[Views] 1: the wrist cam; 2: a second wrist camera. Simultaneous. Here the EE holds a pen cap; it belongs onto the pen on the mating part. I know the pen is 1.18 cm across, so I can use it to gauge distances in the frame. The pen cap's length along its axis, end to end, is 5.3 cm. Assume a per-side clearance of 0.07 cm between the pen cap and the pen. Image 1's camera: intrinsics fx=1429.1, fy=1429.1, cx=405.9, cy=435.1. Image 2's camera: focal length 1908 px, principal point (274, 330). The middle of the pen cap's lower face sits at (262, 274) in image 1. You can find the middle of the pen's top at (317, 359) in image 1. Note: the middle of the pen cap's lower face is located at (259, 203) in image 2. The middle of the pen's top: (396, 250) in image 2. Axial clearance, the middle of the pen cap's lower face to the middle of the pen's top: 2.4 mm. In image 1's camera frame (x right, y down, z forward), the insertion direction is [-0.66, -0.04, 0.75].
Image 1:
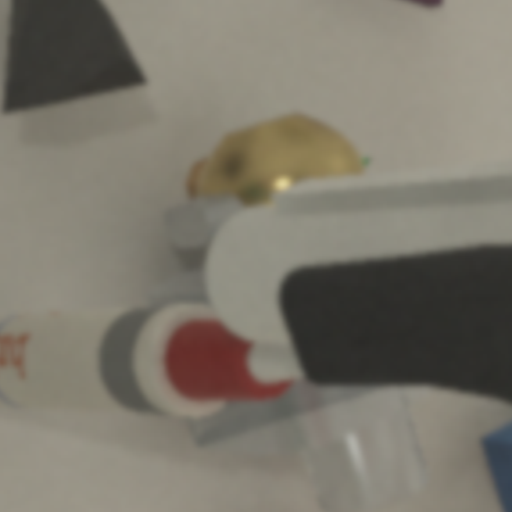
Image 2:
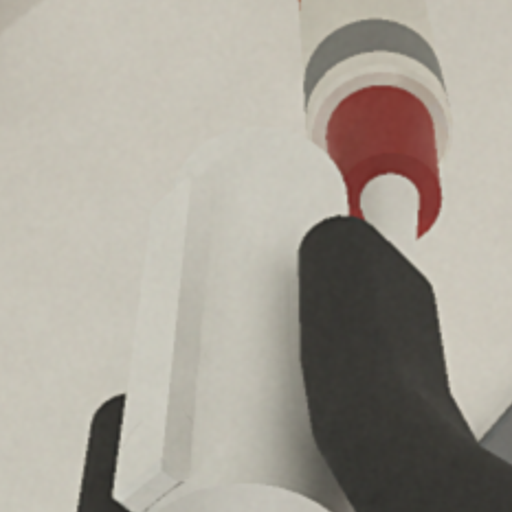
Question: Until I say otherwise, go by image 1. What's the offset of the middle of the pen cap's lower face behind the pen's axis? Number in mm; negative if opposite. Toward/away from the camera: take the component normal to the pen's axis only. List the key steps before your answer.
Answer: Image 1: leading end at (262, 274), pen at (317, 359)
Image 2: leading end at (259, 203), pen at (396, 250)
Let g be the gap along the axis, d the offset away from image 1's camera, and s the offset downward in image 1
s ≈ -10.8 mm
In image 1 it looks -6.5 mm out along the axis: 0.61 g + 0.79 d + 0.04 s = -6.5
In image 2 it looks -11.9 mm across the axis (right is positive): 0.97 d + 0.25 s = -11.9
Solving: g = 2.3 mm, d = -9.5 mm
Answer: -9.5
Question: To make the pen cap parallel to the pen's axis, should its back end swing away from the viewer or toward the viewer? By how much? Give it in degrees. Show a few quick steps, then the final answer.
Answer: If it were straight, the pen cap would be seen about 36° from end-on
It's seen about 33° from end-on
Its back end leans 36 - 33 = 3° toward the viewer, so its leading end points away from the viewer
Answer: away, 3°
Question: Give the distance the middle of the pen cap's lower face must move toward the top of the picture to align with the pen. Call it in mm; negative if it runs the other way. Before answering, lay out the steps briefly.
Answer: Leading end at (262, 274), pen at (317, 359)
Gap along the axis ≈ 2.4 mm
Pushed straight on, it lands at (251, 275)
Its miss has a component of 87.1 px toward the top of the picture
Scale that way ≈ 8.07 px/mm
Offset = 87.1 / 8.07 = 10.8 mm
Answer: -10.8
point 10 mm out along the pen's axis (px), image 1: (367, 359)
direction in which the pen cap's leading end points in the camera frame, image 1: [-0.63, -0.08, 0.77]
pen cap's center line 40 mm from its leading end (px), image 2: (249, 461)
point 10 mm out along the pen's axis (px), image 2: (403, 300)
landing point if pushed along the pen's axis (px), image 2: (259, 192)
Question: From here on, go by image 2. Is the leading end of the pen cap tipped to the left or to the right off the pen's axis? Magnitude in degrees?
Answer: right, 1°
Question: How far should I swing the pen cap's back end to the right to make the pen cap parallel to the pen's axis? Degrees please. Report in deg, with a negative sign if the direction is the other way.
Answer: 1
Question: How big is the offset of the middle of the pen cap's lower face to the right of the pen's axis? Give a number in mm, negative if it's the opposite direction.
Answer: -12.5
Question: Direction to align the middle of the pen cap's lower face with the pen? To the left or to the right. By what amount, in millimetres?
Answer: right, 12.5 mm
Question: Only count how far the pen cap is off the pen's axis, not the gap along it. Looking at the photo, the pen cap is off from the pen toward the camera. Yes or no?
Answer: Yes
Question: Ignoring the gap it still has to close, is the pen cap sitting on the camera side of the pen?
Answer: Yes
